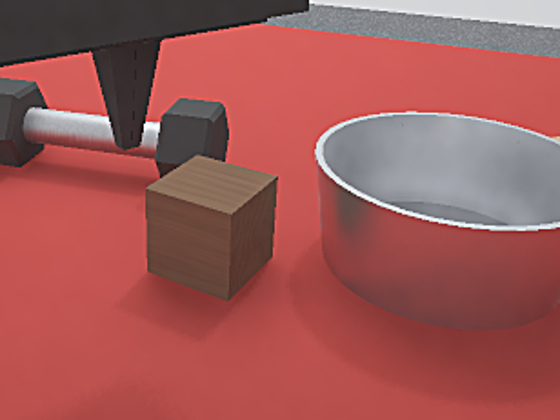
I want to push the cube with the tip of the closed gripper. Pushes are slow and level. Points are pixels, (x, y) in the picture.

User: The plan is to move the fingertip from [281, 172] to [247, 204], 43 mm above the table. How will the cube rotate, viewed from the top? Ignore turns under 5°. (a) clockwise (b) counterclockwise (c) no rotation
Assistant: a
